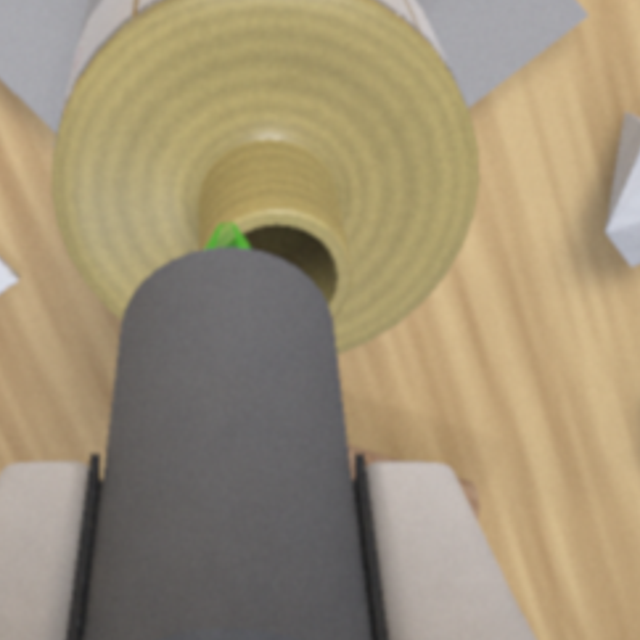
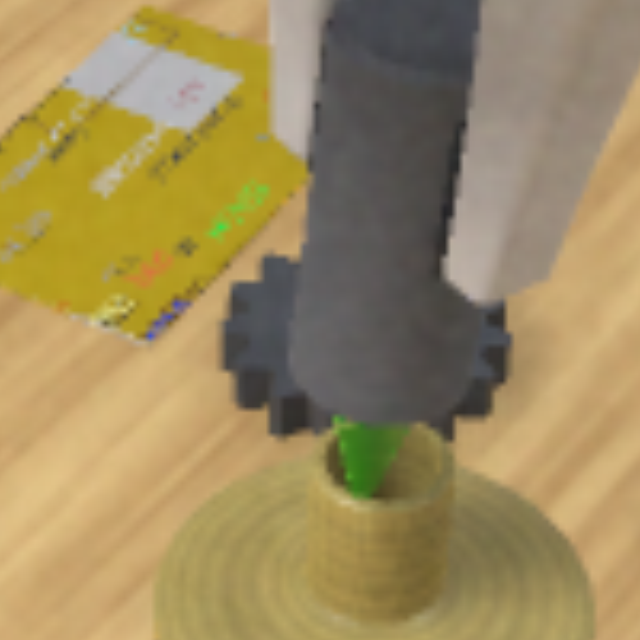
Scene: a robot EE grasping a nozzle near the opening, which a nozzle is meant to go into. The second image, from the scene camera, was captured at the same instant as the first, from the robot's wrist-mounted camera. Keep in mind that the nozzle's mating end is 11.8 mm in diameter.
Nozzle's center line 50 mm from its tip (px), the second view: (417,113)

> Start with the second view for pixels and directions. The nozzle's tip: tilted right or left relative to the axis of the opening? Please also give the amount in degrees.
Left, 4 deg

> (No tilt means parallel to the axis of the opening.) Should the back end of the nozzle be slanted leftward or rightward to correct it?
It should be slanted leftward.
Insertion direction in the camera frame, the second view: [0.00, 0.70, 0.72]
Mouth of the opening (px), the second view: (383,460)
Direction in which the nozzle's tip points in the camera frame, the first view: [0.00, -0.43, 0.90]
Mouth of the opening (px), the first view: (275,279)
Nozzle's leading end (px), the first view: (227,231)

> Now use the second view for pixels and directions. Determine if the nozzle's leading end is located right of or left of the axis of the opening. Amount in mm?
Left, 2.2 mm

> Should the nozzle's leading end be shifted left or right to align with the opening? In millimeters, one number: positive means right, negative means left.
2.2
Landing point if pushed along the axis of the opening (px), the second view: (359,513)
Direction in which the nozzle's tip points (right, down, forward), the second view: [-0.06, 0.71, 0.70]
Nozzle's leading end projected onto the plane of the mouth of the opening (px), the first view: (226,216)

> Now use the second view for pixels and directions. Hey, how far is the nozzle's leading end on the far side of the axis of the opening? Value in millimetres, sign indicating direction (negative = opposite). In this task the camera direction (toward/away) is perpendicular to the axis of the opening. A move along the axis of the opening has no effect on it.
-8.9

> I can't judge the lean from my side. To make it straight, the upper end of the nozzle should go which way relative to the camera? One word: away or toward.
toward

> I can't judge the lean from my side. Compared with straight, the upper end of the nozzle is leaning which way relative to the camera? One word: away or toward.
away
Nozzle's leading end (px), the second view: (361,492)
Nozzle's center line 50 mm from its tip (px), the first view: (227,617)
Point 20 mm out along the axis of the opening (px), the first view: (287,388)
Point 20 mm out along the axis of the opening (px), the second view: (392,323)

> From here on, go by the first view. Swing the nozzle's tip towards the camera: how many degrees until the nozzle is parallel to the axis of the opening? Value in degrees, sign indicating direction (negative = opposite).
-4
